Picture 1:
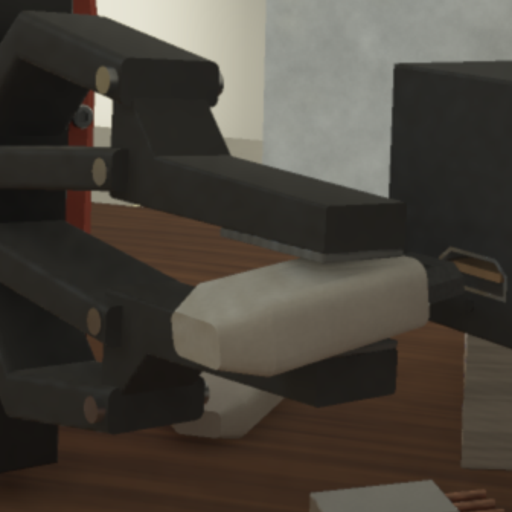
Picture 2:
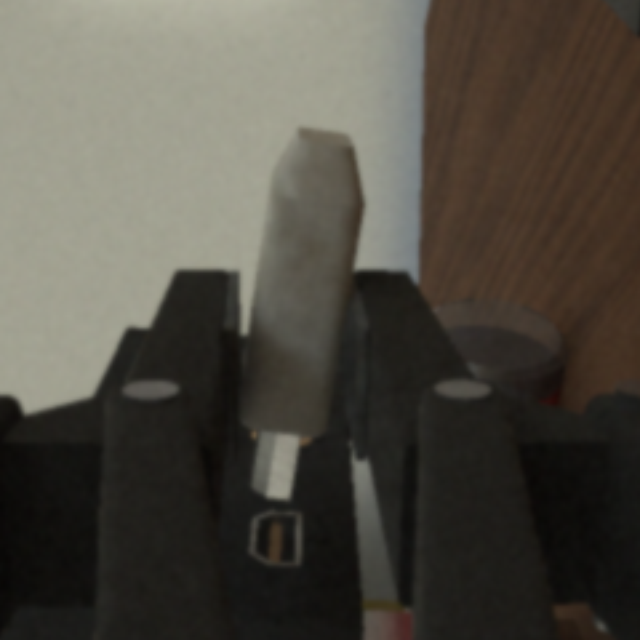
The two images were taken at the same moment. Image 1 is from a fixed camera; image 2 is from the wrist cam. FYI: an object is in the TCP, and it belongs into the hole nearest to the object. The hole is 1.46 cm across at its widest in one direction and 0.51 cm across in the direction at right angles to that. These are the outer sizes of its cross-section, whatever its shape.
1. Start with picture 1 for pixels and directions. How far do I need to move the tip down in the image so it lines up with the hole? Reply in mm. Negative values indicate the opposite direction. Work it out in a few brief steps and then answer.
Tip at [433, 270], hole at [471, 272]
Gap along the axis ≈ 8.2 mm
Pushed straight in, it lands at [472, 264]
Its miss has a component of 7.7 px up in the image
Scale that way ≈ 6.33 px/mm
Offset = 7.7 / 6.33 = 1.2 mm
So: 1.2

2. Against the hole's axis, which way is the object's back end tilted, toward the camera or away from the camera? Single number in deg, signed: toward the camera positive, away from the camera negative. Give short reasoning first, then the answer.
If it were straight, the object would be seen about 49° from end-on
It's seen about 51° from end-on
Its back end leans 51 - 49 = 2° away from the camera, so its tip points toward the camera
So: -2

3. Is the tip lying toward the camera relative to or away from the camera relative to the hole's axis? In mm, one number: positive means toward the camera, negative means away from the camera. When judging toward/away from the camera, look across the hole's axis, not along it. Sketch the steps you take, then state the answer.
Picture 1: tip at [433, 270], hole at [471, 272]
Picture 2: tip at [269, 476], hole at [276, 537]
Let g be the gap along the axis, d the offset away from picture 1's camera, and s the offset downward in picture 1
s ≈ -1.2 mm
In picture 1 it looks 5.7 mm out along the axis: 0.73 g + 0.68 d = 5.7
In picture 2 it looks 7.4 mm out along the axis: 0.91 g - 0.4 d + 0.13 s = 7.4
Solving: g = 8.1 mm, d = -0.4 mm
So: 0.4

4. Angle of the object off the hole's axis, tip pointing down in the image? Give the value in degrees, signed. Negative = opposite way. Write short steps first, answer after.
Tip at [433, 270]
30 mm back along its center line: [273, 317]
If it were straight, that would be at [272, 298]
The difference has a component of 18.9 px down in the image
At about 7.25 px/mm, that's 18.9 / 7.25 = 2.6 mm
Its back end leans asin(2.6 / 30) = 5° that way, so its tip points up in the image
So: -5

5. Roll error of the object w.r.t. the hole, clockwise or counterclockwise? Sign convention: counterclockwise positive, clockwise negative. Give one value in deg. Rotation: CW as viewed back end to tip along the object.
2

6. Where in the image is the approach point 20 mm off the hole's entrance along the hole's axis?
[374, 289]

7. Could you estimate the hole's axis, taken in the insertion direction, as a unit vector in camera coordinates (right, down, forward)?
[0.70, -0.09, 0.71]

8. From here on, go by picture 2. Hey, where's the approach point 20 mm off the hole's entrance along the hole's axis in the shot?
[286, 386]

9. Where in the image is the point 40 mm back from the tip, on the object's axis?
[321, 156]

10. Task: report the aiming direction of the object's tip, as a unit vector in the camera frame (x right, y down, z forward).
[-0.15, 0.96, 0.25]

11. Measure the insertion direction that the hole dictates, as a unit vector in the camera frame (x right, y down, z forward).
[-0.06, 0.97, 0.25]

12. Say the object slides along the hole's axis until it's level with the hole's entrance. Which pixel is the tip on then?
[265, 536]
